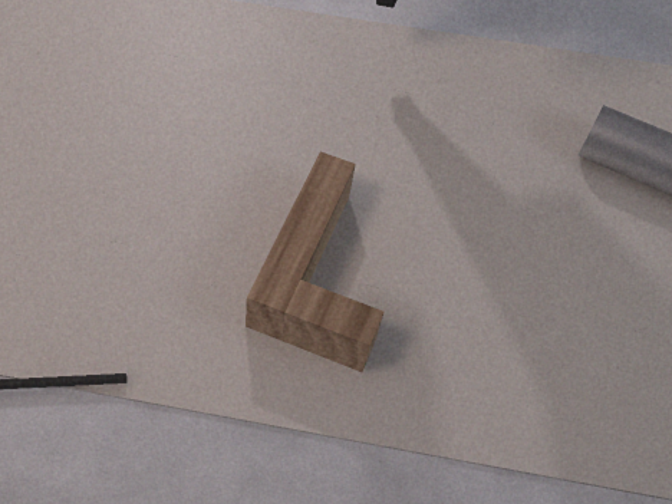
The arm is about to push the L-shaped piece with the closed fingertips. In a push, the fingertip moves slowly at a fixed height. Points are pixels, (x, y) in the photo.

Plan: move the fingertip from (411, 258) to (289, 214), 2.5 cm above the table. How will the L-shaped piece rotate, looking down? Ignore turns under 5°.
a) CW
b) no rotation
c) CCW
c
